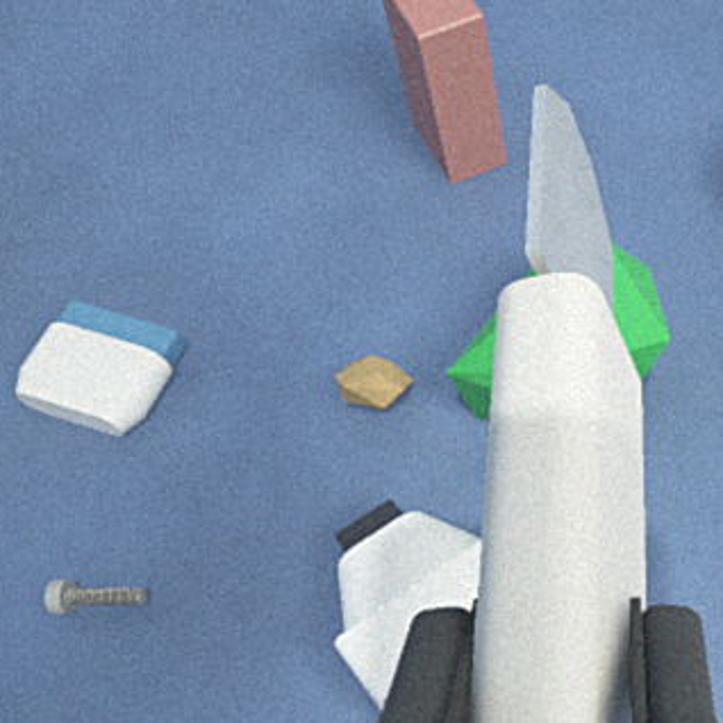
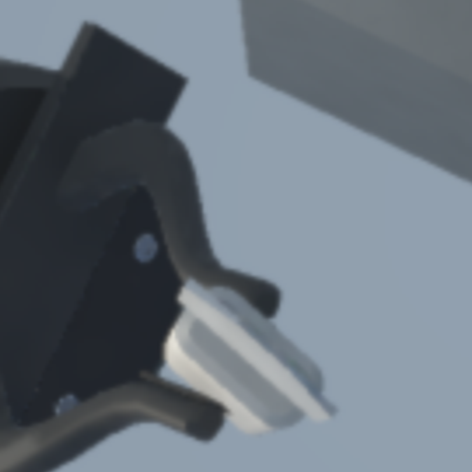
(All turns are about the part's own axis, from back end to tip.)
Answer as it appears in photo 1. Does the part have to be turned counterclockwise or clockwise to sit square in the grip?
clockwise

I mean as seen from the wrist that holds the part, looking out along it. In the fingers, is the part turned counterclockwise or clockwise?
counterclockwise

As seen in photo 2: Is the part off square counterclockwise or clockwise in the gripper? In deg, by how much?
clockwise, 16.5 degrees
